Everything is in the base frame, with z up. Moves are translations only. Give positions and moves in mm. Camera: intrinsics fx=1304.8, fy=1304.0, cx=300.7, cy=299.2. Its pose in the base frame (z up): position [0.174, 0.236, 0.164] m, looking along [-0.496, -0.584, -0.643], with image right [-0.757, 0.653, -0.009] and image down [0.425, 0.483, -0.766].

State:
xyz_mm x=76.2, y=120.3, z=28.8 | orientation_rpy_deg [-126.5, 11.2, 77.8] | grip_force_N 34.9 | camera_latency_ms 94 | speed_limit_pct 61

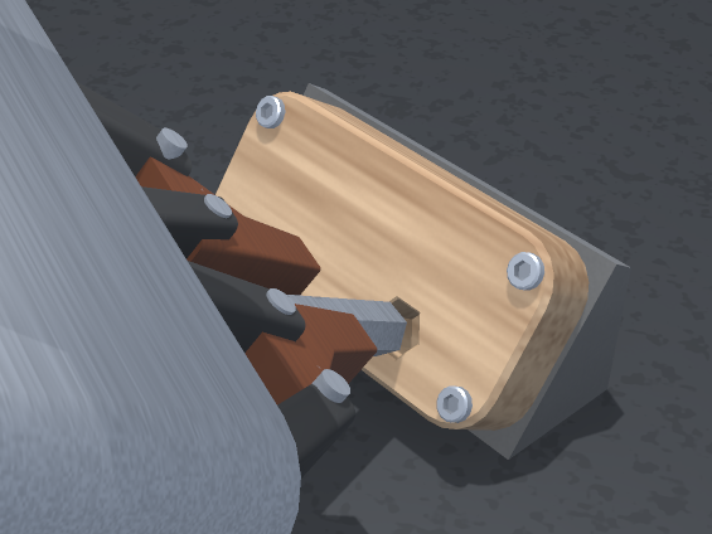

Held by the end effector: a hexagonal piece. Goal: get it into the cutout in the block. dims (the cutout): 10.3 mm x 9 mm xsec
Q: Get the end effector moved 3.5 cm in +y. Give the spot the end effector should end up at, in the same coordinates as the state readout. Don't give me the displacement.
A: x=76.2, y=155.3, z=28.8
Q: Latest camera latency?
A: 94 ms
